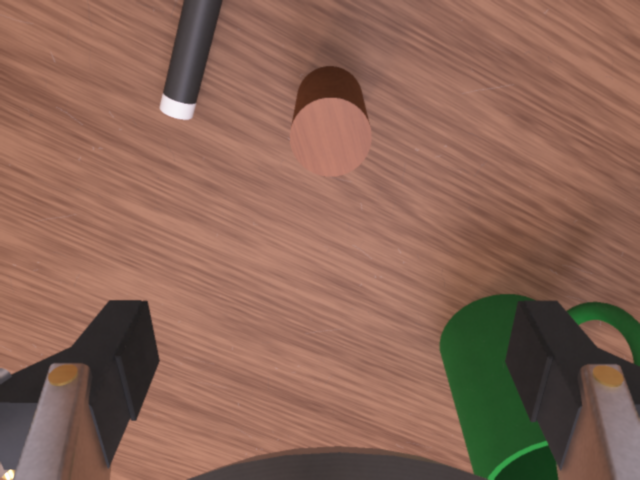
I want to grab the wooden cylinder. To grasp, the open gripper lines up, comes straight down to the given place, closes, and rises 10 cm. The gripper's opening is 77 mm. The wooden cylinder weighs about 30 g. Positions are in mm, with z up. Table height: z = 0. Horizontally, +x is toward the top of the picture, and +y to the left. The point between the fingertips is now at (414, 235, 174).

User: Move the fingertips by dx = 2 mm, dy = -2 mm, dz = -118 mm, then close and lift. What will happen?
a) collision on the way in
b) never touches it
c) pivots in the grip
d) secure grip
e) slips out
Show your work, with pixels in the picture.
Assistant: Open fingertips: (239, 141) and (428, 141)
Their height above the table: 56 mm
Way in: clear.
The fingers overlap it by 3 mm from their tips.
Width at the pads: 31 mm
Once gripped, the pads press on it head-on.
Weight: about 30 g
Center of mass: (330, 117), 2 mm horizontally from the middle of where it's gripped
The pads can hold that.
Answer: d
